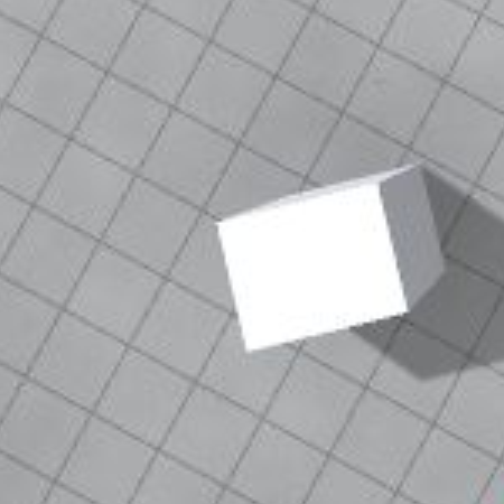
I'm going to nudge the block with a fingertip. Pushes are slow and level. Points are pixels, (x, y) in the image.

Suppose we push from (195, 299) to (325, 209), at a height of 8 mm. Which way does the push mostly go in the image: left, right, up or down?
right

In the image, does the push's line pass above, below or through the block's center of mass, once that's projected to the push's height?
Above it

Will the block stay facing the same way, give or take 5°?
No
